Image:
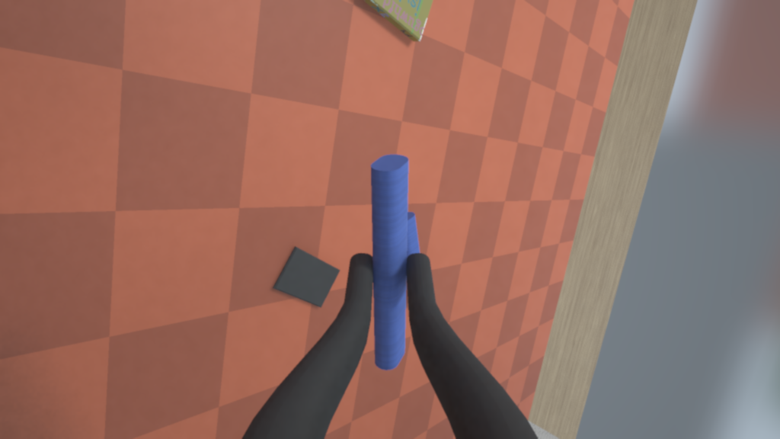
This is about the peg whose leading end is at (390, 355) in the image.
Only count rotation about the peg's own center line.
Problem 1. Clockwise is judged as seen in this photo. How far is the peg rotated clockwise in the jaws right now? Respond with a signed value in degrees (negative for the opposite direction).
+24
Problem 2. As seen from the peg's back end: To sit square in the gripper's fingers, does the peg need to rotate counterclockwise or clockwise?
Counterclockwise
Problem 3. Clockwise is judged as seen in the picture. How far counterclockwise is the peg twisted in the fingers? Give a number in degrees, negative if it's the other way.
-24
